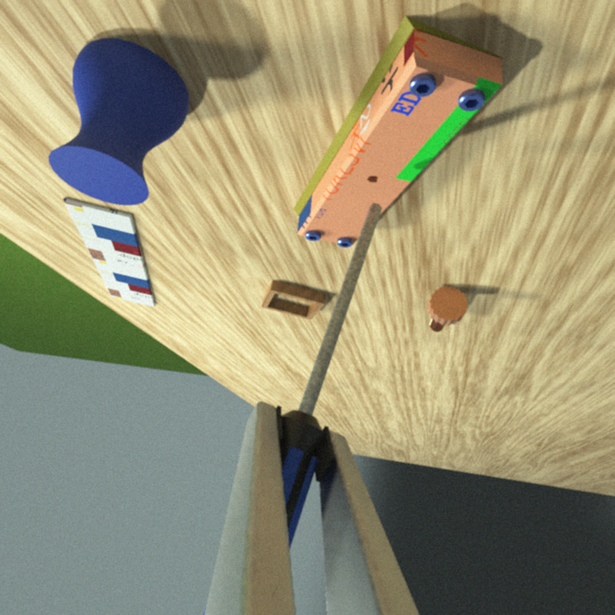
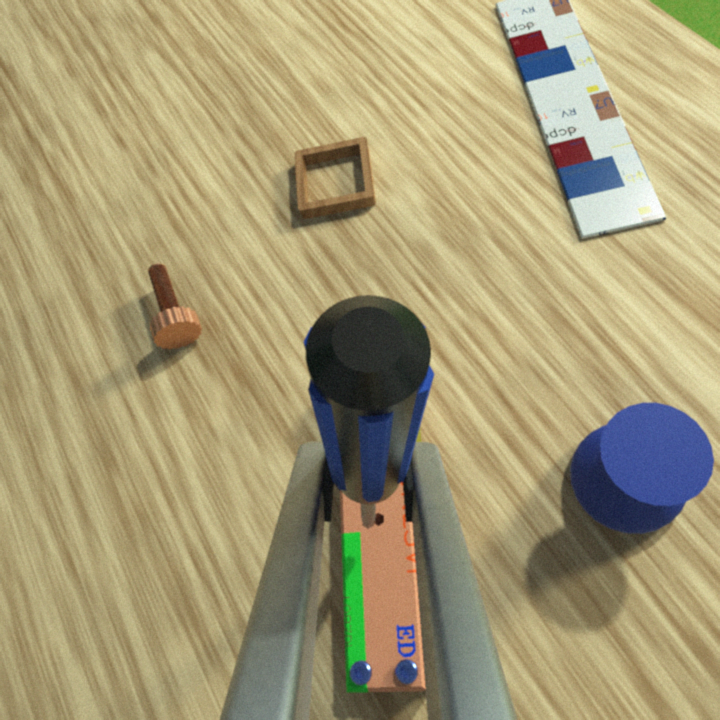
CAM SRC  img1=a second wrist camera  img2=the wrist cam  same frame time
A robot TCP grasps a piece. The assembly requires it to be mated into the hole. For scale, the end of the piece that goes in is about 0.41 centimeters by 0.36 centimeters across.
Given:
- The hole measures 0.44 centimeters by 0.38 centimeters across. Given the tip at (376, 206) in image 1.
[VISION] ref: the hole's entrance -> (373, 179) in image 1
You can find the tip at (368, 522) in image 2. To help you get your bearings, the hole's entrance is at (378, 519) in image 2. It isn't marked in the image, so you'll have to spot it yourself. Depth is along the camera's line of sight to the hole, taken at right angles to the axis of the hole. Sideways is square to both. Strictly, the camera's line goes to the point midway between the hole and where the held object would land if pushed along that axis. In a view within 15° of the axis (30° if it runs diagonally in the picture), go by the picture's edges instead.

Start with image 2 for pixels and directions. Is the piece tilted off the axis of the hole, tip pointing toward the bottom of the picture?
Yes
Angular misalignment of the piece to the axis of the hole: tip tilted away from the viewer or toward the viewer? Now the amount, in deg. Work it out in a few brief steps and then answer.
Tip at (368, 522)
50 mm back along its center line: (368, 493)
If it were straight, that would be at (312, 496)
The difference has a component of 46.4 px toward the viewer
At about 3.98 px/mm, that's 46.4 / 3.98 = 11.7 mm
Its tail end leans asin(11.7 / 50) = 14° that way, so its tip points away from the viewer
Answer: Away, 14 degrees
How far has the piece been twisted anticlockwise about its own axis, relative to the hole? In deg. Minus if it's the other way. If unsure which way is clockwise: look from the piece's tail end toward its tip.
-3
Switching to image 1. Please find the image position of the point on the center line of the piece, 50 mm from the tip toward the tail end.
(329, 343)
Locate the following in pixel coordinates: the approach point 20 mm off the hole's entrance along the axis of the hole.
(371, 232)
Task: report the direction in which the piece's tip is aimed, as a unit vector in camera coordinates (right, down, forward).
[0.32, -0.86, 0.38]
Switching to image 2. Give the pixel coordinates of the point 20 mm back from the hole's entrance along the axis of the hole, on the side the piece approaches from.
(361, 510)
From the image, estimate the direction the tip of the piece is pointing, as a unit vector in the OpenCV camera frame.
[0.01, 0.39, 0.92]
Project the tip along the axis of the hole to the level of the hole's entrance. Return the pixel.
(377, 526)
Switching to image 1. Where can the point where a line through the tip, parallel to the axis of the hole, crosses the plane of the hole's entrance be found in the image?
(377, 175)
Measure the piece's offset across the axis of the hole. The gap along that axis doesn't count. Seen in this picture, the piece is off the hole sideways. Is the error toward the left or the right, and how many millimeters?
Toward the right, 1.3 mm
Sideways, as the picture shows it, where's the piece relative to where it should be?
Too far right
